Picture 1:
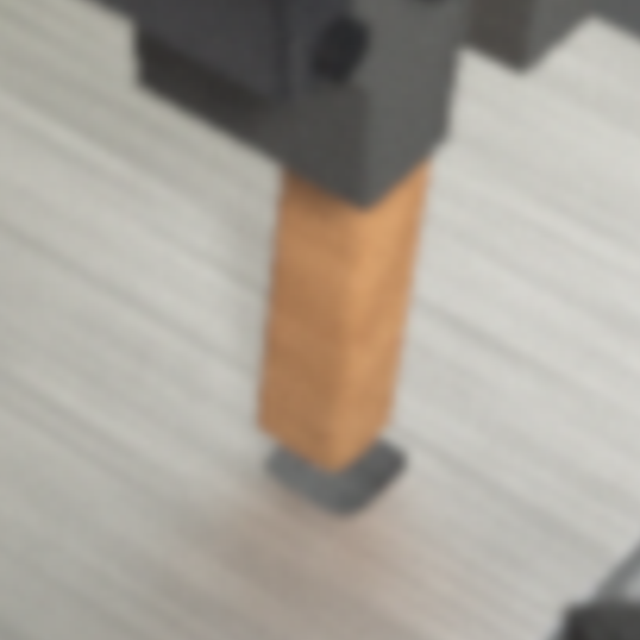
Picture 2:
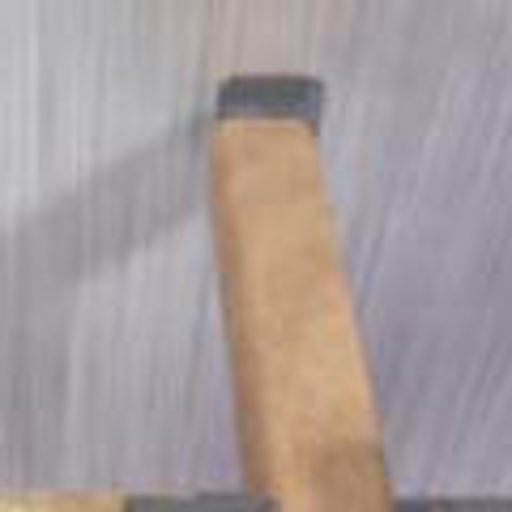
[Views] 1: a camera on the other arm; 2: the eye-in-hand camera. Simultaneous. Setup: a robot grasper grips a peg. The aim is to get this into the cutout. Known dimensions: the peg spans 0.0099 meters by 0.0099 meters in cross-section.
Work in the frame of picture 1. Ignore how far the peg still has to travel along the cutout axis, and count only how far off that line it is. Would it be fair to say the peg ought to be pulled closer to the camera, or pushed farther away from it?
pulled
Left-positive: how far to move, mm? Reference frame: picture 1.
-1.7 mm
